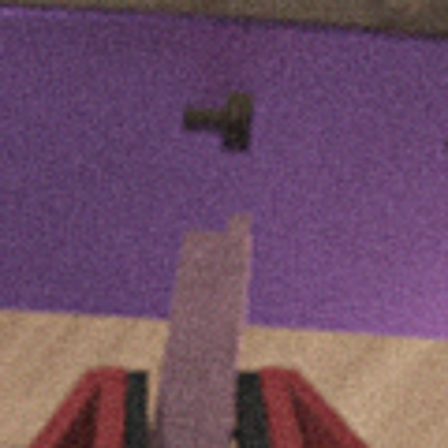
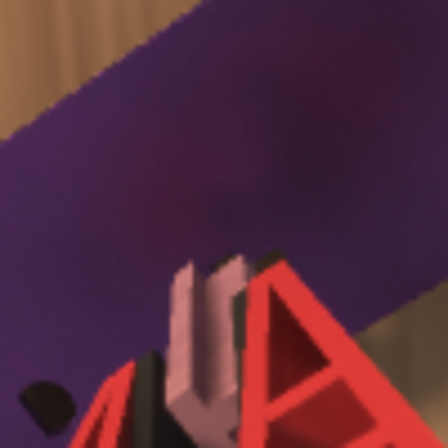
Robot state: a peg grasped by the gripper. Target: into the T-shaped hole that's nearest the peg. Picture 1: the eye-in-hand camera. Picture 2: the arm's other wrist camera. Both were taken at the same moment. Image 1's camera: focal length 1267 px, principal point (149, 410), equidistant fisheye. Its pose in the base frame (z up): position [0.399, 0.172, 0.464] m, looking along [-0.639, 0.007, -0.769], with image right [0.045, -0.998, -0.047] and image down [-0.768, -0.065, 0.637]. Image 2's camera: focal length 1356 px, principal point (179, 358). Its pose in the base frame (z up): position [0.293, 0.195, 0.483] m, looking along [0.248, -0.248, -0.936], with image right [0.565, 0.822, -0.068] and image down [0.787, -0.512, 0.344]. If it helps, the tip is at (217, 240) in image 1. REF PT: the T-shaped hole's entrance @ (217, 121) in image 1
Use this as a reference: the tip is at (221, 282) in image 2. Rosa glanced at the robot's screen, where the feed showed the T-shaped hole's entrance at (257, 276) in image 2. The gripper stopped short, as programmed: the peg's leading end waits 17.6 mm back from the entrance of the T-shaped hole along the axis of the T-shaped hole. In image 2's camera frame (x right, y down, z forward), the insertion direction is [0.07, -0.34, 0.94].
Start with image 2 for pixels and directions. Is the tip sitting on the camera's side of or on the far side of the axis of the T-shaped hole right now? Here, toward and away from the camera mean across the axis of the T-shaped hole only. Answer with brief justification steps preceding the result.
Image 2: tip at (221, 282), T-shaped hole at (257, 276)
Image 1: tip at (217, 240), T-shaped hole at (217, 121)
Let g be the gap along the axis, d the offset away from image 2's camera, and s the offset to the right in image 2
s ≈ -4.0 mm
In image 2 it looks 0.8 mm out along the axis: 0.29 g + 0.96 d + 0.04 s = 0.8
In image 1 it looks 13.1 mm out along the axis: 0.45 g - 0.66 d - 0.6 s = 13.1
Solving: g = 17.5 mm, d = -4.3 mm
Answer: Camera's side
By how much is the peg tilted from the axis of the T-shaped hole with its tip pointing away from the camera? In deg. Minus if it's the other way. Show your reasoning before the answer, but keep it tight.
If it were straight, the peg would be seen about 17° from end-on
It's seen about 15° from end-on
Its back end leans 17 - 15 = 2° towards the camera, so its tip points away from the camera
Answer: 2
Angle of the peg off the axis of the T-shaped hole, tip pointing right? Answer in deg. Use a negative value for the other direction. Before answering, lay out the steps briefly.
Tip at (221, 282)
30 mm back along its center line: (226, 372)
If it were straight, that would be at (207, 384)
The difference has a component of 18.0 px right
At about 11.71 px/mm, that's 18.0 / 11.71 = 1.5 mm
Its back end leans asin(1.5 / 30) = 3° that way, so its tip points left
Answer: -3
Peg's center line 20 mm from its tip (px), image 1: (203, 348)
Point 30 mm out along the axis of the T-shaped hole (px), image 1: (216, 256)
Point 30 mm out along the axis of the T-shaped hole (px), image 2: (253, 363)
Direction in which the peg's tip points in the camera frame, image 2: [0.01, -0.31, 0.95]
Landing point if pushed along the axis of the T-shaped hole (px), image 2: (227, 238)
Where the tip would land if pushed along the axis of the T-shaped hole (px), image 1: (217, 164)
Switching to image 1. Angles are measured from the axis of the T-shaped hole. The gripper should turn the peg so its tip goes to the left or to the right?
So the tip goes to the left.
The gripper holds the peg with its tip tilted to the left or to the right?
The tip is tilted to the right.
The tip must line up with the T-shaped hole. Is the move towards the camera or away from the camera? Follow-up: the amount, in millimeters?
5.9 mm towards
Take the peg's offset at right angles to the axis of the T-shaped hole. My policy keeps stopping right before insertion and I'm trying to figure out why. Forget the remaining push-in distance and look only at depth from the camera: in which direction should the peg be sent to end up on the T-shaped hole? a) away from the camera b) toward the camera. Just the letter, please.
b
